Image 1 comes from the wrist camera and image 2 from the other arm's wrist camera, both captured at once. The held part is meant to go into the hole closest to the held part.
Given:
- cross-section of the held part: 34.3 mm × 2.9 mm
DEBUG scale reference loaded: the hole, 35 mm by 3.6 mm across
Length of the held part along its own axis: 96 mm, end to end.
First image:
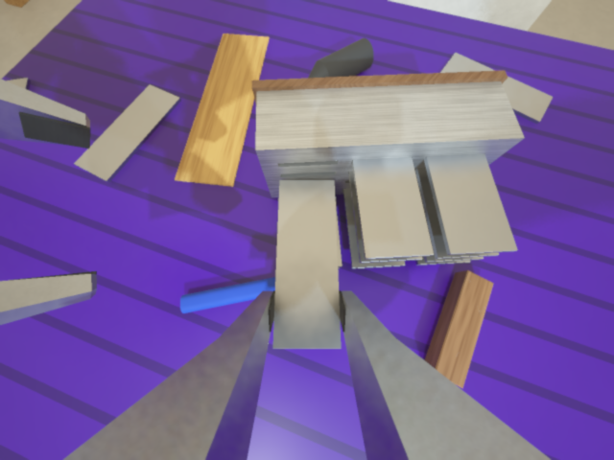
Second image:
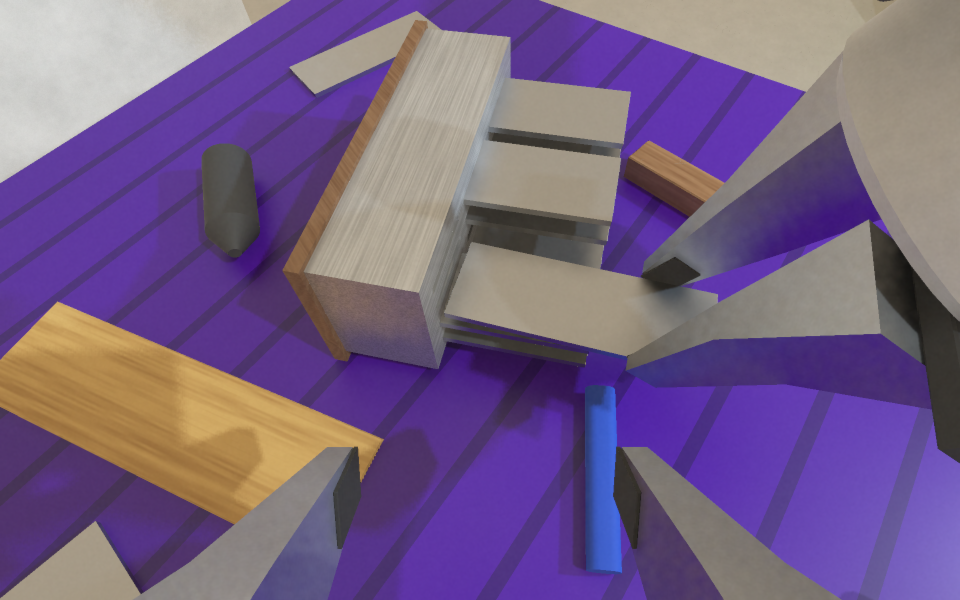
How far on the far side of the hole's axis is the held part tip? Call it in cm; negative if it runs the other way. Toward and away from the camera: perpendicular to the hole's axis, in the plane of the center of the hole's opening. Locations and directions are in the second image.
0.10
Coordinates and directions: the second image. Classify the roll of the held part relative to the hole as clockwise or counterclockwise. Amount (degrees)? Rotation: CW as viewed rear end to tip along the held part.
0°
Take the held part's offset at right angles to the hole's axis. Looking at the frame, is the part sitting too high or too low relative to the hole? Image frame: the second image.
Too low
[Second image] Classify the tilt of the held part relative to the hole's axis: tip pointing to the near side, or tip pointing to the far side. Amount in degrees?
Far side, 1°
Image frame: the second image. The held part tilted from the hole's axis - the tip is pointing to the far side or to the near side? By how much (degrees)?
Far side, 1°
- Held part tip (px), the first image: [306, 181]
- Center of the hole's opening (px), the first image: [308, 174]
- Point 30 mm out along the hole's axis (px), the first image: [310, 219]
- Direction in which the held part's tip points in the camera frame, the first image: [0.00, -0.96, 0.29]
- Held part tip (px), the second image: [458, 278]
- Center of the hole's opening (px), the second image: [449, 271]
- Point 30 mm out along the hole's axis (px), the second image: [525, 284]
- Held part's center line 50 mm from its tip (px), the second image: [586, 306]
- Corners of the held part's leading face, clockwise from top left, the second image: [471, 241], [471, 246], [444, 316], [443, 312]
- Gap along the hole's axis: 0.37 cm
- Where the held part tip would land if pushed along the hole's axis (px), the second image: [449, 276]
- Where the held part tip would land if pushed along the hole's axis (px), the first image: [306, 176]
